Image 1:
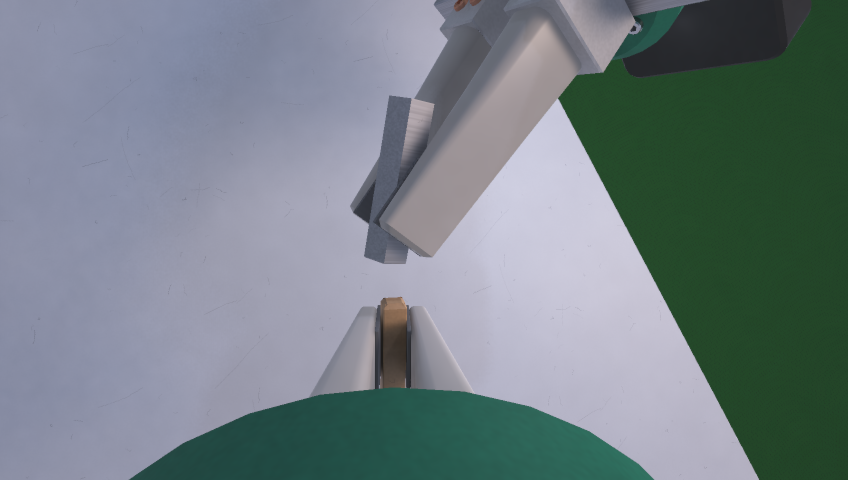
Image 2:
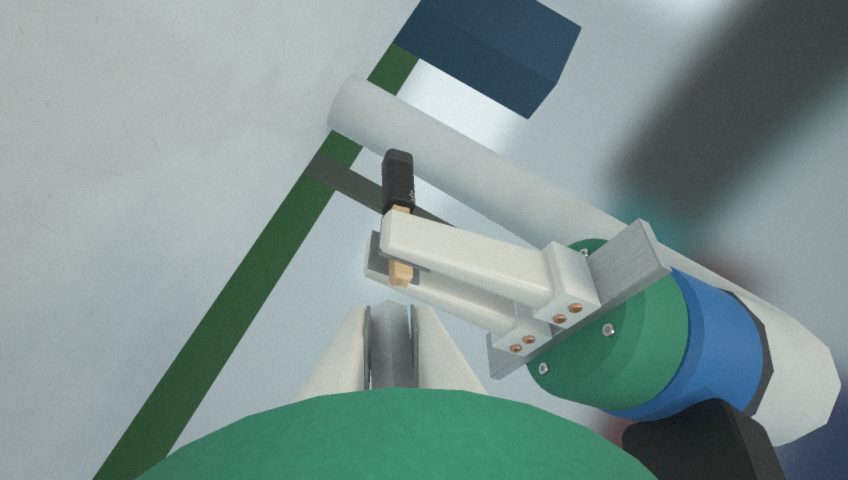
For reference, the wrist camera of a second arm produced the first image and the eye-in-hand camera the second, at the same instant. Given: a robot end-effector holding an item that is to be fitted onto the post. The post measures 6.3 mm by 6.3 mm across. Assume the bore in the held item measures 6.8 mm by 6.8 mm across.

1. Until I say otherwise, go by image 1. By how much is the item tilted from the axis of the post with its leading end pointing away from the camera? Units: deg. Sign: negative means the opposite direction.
-2

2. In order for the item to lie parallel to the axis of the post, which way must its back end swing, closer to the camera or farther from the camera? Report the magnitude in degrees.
closer, 2 degrees

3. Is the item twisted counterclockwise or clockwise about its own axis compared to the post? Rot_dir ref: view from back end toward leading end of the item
counterclockwise

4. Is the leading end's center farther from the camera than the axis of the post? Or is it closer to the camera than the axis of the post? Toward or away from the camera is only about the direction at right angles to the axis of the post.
farther

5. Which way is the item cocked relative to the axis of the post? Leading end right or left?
left

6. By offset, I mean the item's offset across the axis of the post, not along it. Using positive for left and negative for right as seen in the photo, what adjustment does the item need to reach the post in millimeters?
-2 mm
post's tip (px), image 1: [393, 300]
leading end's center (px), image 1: [385, 257]
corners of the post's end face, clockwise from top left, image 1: [382, 297], [401, 296], [405, 303], [385, 304]
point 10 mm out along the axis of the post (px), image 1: [394, 264]
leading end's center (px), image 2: [388, 312]
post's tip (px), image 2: [401, 282]
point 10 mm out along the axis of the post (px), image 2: [401, 309]
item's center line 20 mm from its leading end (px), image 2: [392, 370]
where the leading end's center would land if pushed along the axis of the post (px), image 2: [388, 284]
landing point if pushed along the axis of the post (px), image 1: [385, 295]

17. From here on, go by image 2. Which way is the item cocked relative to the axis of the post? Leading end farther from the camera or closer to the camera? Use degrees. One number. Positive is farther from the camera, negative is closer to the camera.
+9

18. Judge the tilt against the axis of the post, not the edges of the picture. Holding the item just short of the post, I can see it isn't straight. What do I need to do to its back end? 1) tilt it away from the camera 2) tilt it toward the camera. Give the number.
1
